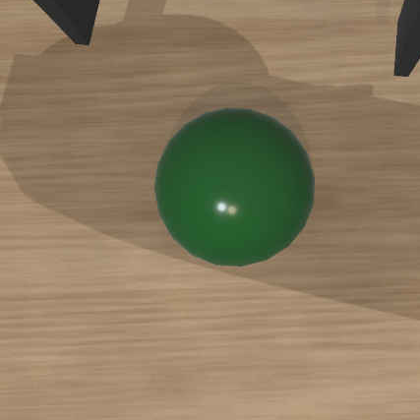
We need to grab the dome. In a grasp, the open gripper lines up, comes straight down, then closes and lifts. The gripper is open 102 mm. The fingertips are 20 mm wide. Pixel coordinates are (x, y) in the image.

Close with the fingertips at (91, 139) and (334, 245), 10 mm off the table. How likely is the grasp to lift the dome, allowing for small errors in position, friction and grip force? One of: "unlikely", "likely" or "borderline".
likely
